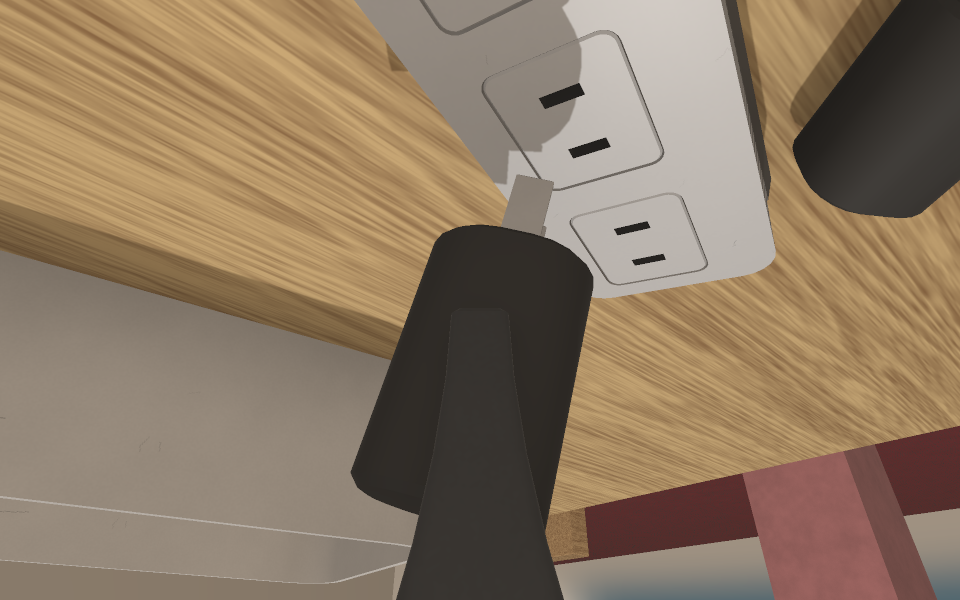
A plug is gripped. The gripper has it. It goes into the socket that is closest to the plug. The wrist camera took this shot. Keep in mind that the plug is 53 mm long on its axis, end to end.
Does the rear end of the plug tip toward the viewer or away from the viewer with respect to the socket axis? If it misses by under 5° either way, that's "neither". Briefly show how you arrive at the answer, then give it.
Tip at (532, 203)
10 mm back along its center line: (519, 249)
If it were straight, that would be at (527, 249)
The difference has a component of 1.2 px away from the viewer
At about 3.5 px/mm, that's 1.2 / 3.5 = 0.3 mm
Its rear end leans asin(0.3 / 10) = 2° that way, so its tip points toward the viewer
So: neither
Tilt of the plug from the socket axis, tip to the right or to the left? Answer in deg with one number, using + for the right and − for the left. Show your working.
Tip at (532, 203)
10 mm back along its center line: (519, 249)
If it were straight, that would be at (527, 249)
The difference has a component of 8.2 px to the left
At about 5.99 px/mm, that's 8.2 / 5.99 = 1.4 mm
Its rear end leans asin(1.4 / 10) = 8° that way, so its tip points to the right
So: 8
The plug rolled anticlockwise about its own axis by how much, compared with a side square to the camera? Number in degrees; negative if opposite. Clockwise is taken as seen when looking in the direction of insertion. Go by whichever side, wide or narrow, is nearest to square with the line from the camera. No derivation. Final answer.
5
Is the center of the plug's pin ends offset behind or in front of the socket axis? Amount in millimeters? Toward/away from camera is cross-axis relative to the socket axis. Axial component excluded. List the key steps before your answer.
Tip at (532, 203), socket at (576, 123)
Gap along the axis ≈ 13.1 mm
Pushed straight in, it lands at (538, 149)
Its miss has a component of 27.7 px away from the viewer
Scale that way ≈ 4.21 px/mm
Offset = 27.7 / 4.21 = 6.6 mm
So: behind, 6.6 mm
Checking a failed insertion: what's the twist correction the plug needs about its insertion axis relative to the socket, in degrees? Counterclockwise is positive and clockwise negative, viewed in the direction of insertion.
31°
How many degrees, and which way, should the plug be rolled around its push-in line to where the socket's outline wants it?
31° counterclockwise.
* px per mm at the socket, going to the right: 5.7
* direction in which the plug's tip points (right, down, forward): [0.26, -0.86, 0.44]
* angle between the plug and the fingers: 16°
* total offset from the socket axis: 9.2 mm
